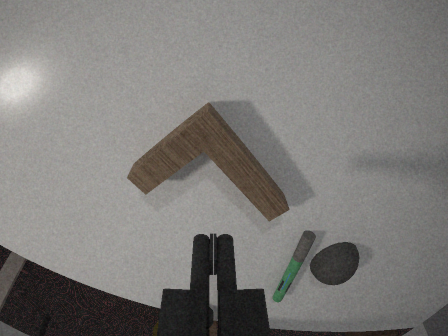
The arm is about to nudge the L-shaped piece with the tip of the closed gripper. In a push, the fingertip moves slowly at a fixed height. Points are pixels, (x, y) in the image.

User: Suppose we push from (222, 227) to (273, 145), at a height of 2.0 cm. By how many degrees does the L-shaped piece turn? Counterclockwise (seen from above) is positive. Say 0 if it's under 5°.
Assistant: 45

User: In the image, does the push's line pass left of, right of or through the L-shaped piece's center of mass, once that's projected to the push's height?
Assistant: Right of it

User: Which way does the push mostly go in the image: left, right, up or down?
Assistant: up
